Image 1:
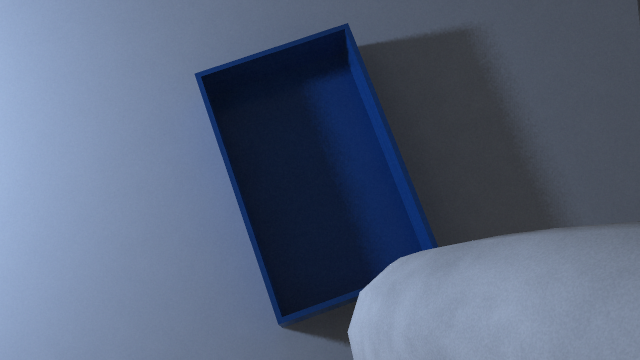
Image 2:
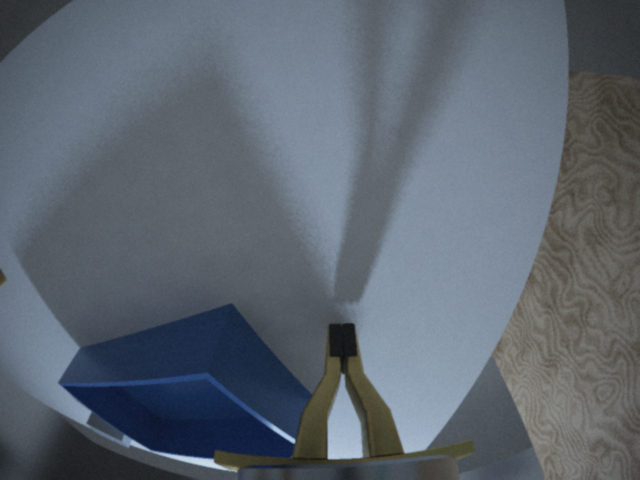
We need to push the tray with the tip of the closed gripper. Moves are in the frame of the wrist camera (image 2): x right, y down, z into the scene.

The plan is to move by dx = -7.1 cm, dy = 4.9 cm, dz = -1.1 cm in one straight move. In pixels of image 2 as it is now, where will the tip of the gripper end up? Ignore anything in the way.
(212, 415)

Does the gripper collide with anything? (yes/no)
yes

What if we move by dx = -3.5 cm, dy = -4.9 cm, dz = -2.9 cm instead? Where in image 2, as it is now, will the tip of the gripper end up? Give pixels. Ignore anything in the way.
(258, 238)

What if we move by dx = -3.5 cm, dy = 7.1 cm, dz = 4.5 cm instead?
(286, 400)

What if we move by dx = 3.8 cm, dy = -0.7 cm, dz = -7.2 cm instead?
(485, 381)

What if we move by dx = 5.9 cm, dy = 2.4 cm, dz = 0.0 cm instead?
(441, 367)
